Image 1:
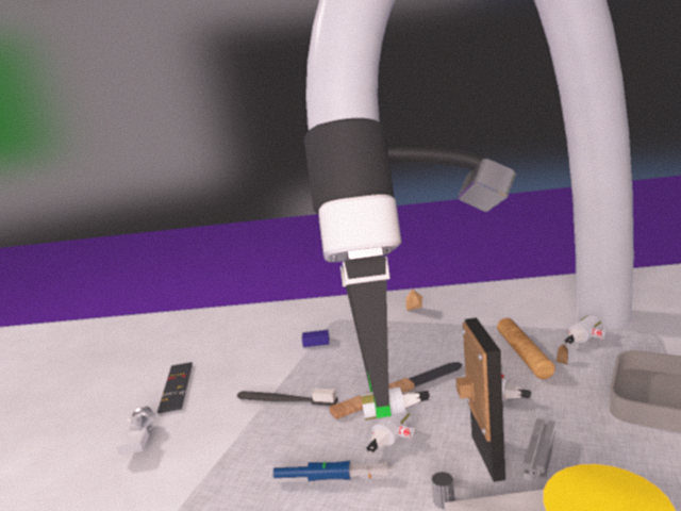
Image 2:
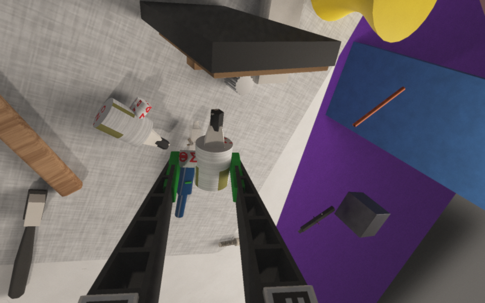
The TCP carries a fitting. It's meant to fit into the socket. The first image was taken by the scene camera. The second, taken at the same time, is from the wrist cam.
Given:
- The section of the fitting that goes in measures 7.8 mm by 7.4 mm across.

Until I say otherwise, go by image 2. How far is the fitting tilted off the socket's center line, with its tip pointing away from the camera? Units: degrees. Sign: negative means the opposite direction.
-2.3
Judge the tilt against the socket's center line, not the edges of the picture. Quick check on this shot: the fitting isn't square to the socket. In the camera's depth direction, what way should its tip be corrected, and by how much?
Away from the camera, 2.3°
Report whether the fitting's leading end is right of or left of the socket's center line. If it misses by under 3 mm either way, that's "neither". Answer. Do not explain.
Right
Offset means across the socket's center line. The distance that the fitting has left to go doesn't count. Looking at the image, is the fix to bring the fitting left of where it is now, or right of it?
The fix is to bring it left.
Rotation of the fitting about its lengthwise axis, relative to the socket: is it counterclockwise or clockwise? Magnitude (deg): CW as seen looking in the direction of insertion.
Counterclockwise, 22.6°
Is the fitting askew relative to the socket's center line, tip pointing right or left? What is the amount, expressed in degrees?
Right, 1.3°
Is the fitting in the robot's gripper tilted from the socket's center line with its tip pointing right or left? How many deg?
Right, 1.3°
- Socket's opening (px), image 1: [458, 388]
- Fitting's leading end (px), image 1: [429, 394]
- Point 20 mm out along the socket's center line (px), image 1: [433, 392]
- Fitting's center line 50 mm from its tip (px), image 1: [365, 406]
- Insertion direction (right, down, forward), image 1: [0.99, -0.14, 0.04]
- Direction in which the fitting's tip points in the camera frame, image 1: [0.98, -0.18, 0.02]
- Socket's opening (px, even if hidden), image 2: [201, 66]
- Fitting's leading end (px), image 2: [216, 111]
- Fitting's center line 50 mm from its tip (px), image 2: [211, 178]
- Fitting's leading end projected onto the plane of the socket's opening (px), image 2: [219, 67]
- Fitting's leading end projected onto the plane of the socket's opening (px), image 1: [460, 389]
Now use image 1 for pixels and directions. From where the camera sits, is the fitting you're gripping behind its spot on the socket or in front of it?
In front
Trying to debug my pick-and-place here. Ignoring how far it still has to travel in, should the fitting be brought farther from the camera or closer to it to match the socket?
Farther
